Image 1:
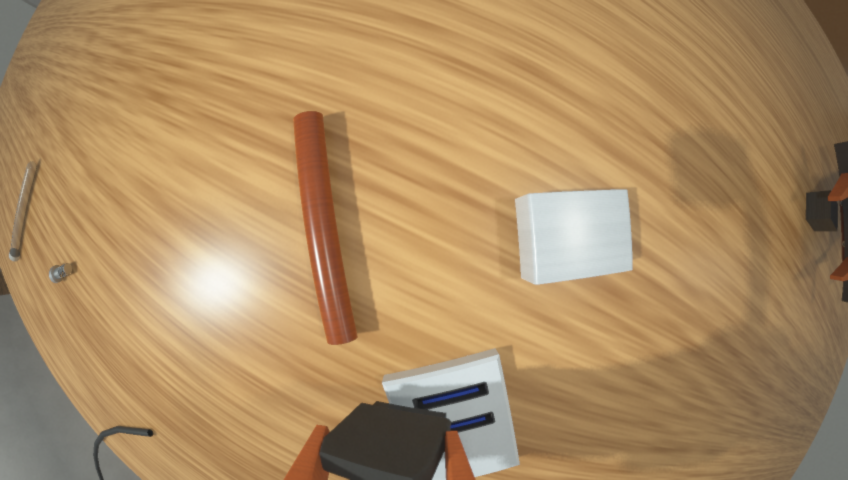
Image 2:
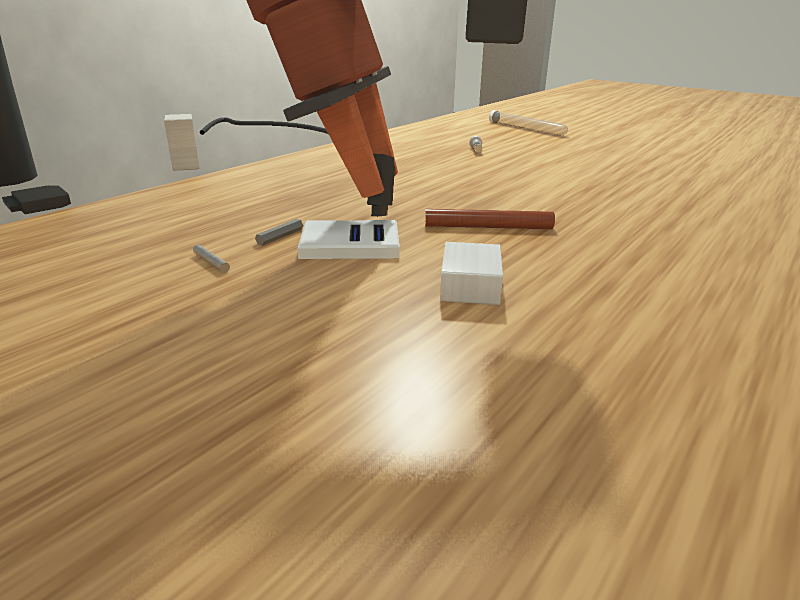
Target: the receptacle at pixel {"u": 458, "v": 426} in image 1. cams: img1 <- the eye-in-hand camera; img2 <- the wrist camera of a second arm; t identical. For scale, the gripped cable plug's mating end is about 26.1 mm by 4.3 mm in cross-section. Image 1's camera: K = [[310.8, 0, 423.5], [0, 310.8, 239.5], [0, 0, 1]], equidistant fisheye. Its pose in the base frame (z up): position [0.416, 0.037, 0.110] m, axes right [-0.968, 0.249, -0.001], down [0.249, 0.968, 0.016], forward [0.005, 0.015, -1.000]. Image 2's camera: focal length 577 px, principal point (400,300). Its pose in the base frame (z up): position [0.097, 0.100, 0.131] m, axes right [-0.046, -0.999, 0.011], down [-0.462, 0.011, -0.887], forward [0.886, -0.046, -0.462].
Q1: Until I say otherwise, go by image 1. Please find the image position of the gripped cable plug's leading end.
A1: (410,411)
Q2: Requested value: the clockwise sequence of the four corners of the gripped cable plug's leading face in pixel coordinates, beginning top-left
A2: (376,400), (446,412), (446,422), (377,409)
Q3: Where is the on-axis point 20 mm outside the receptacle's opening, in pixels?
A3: (464,458)
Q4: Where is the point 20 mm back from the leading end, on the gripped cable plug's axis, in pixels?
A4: (388,443)
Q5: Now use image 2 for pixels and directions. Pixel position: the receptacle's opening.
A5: (355,232)
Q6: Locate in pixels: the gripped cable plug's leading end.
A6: (379,215)
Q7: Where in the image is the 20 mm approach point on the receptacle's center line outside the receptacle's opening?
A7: (354,200)
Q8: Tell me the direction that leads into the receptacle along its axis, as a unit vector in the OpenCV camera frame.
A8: [-0.01, 0.89, 0.46]
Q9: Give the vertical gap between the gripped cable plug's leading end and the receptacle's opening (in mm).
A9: 5.2
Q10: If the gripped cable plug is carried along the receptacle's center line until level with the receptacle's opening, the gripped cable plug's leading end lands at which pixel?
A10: (379,223)
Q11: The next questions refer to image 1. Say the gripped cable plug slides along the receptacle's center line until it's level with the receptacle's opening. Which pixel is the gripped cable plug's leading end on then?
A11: (410,404)
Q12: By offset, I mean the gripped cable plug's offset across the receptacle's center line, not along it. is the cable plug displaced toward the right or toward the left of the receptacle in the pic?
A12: toward the left
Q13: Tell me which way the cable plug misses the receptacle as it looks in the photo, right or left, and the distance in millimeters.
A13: Left, 17.4 millimeters
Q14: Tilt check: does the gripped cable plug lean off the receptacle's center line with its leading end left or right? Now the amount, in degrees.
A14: 17° right
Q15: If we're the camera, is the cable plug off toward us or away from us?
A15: toward us
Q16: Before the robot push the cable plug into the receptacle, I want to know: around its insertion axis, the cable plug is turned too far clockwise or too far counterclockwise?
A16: Too far clockwise
